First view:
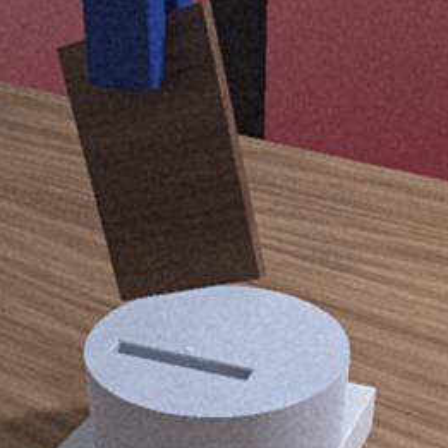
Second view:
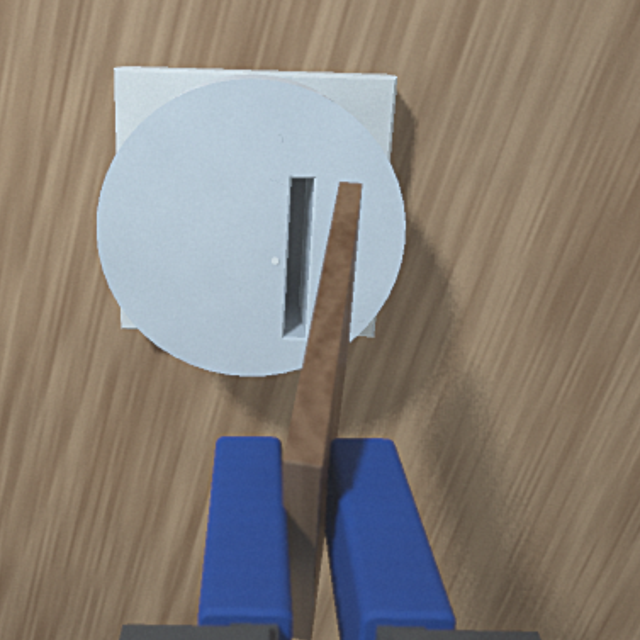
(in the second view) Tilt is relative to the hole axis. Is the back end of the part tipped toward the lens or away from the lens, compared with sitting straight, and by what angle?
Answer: Away from the lens, 14.4°
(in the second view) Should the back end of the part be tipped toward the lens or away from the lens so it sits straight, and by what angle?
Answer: Toward the lens, 14.4°
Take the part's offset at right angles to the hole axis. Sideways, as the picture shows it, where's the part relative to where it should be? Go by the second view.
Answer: Too far right
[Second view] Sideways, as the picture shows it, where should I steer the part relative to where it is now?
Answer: Further left
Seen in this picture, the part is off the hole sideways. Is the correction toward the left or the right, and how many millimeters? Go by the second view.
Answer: Toward the left, 10.6 mm
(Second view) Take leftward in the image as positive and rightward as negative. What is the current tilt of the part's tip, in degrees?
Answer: -16.3°
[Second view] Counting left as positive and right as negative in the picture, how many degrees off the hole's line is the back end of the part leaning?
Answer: 16.3°
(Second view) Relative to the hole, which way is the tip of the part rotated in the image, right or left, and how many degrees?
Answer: Right, 16.3 degrees
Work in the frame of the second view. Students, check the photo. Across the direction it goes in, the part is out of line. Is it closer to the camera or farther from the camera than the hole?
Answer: Closer
